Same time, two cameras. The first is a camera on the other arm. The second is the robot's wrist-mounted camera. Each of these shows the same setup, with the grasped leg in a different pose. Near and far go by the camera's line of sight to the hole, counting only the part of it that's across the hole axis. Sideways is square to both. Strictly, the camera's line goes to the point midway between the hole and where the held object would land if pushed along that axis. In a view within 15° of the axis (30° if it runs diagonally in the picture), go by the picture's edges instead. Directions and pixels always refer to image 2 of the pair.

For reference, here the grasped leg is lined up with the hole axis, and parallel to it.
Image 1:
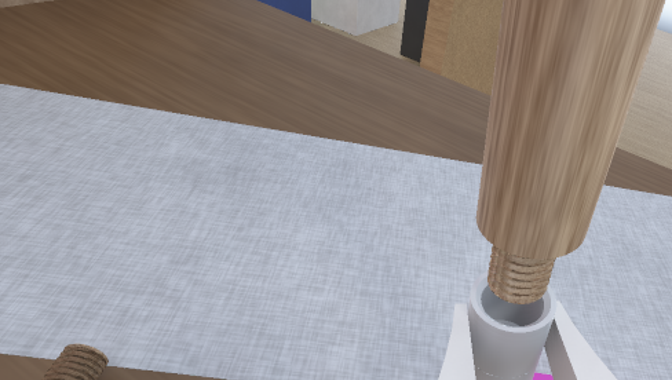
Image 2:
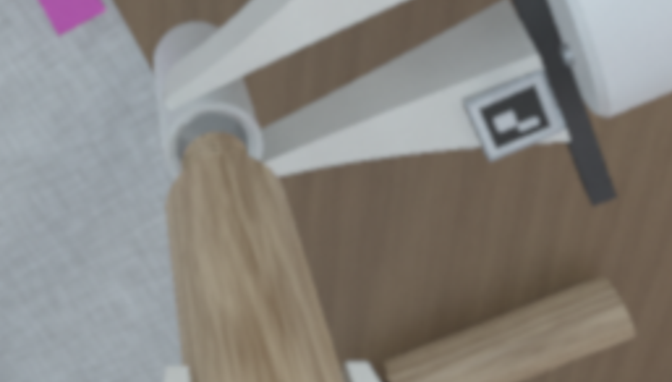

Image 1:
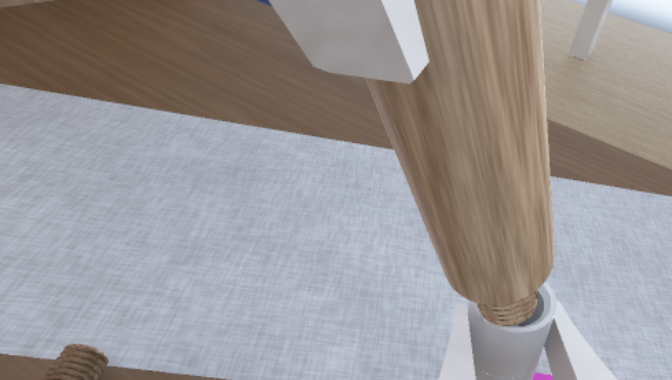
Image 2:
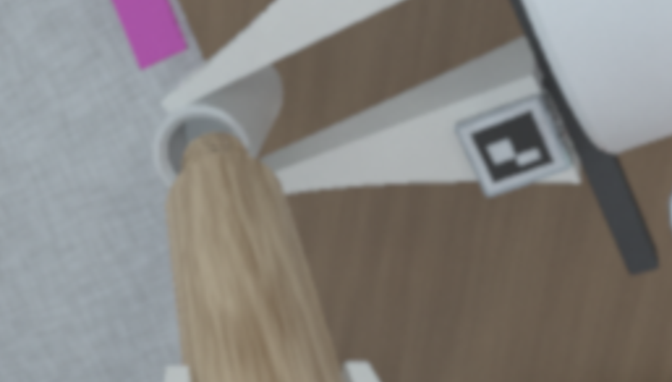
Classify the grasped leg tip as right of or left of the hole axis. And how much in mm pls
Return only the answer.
Right, 3.9 mm
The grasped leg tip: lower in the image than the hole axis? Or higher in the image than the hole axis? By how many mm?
Lower, 0.3 mm
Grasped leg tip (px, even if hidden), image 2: (215, 161)
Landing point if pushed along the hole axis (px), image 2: (217, 158)
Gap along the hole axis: 2.5 mm

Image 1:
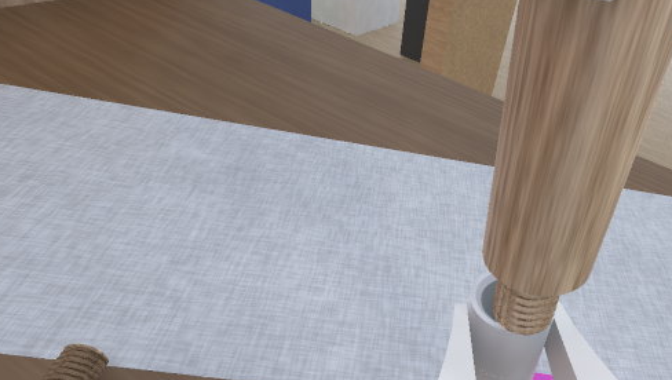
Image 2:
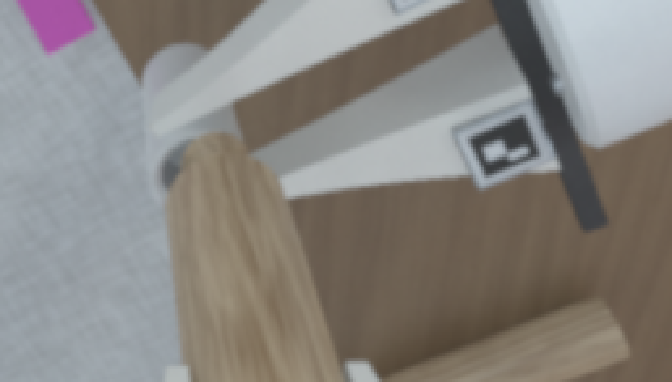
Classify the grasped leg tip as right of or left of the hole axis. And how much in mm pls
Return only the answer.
Right, 4.3 mm
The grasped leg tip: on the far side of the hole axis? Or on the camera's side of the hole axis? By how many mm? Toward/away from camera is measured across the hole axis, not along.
Camera's side, 3.3 mm
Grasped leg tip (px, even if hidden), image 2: (215, 161)
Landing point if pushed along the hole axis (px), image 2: (215, 161)
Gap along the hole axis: 0.2 mm

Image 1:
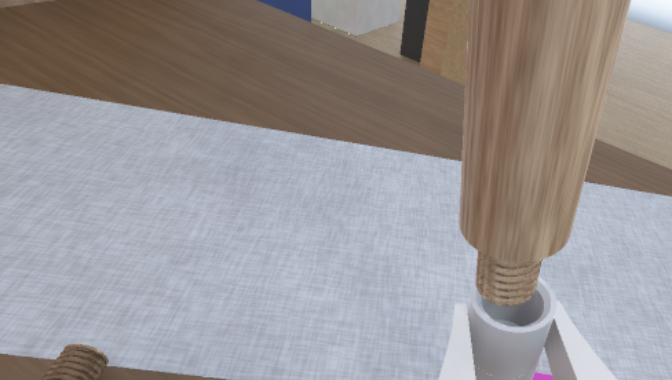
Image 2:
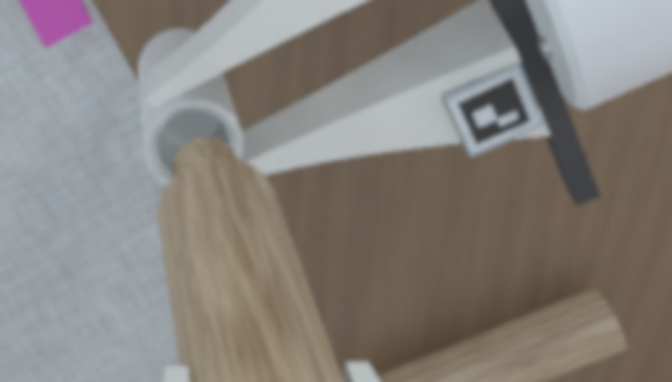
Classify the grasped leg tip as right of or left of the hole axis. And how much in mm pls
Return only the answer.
Right, 1.7 mm
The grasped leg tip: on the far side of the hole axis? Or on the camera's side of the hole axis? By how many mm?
Far side, 2.7 mm
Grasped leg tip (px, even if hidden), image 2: (205, 167)
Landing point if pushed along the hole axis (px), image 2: (203, 156)
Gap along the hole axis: 6.1 mm

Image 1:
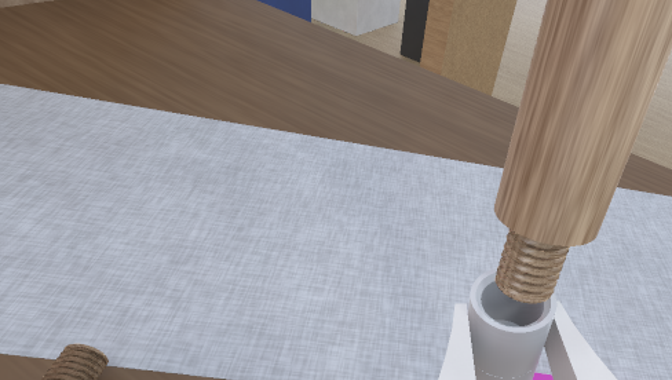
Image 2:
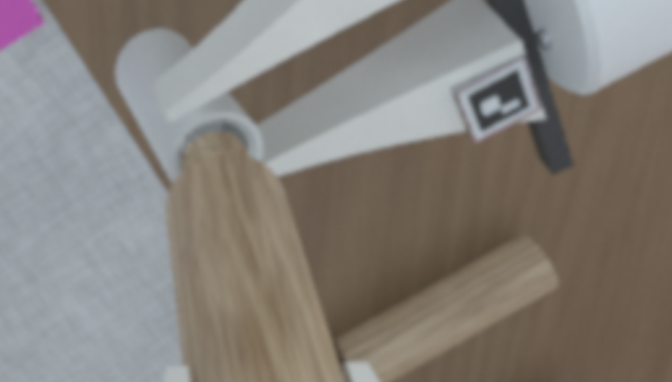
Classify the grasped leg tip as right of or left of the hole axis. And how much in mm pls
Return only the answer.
Left, 0.5 mm
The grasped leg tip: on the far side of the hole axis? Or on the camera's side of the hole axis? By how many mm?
Camera's side, 2.1 mm
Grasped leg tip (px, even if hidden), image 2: (215, 161)
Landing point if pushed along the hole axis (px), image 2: (209, 153)
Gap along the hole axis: 4.2 mm

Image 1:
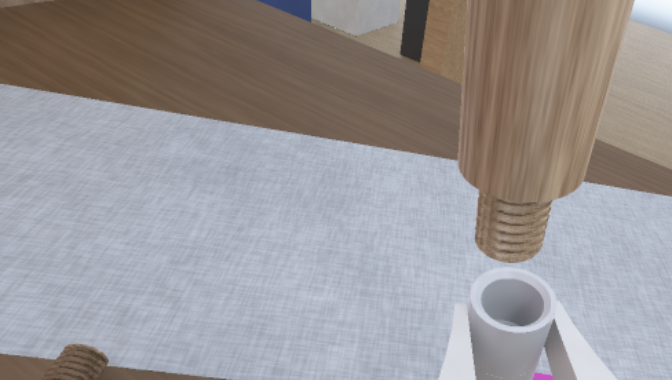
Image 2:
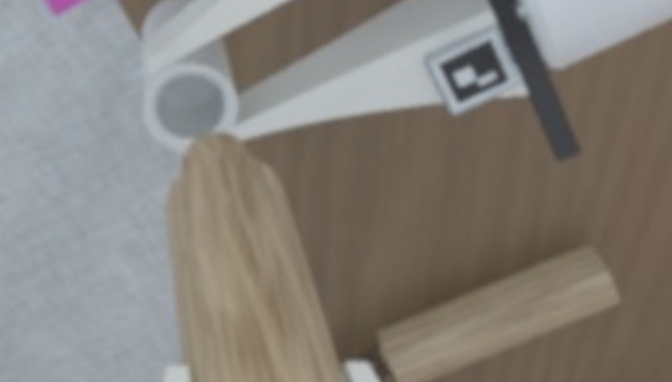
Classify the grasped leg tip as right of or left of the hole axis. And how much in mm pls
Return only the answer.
Right, 4.0 mm
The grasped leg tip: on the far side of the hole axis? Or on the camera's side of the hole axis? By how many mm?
Far side, 3.7 mm
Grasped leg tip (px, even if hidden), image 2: (215, 161)
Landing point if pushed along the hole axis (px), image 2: (208, 120)
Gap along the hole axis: 22.7 mm
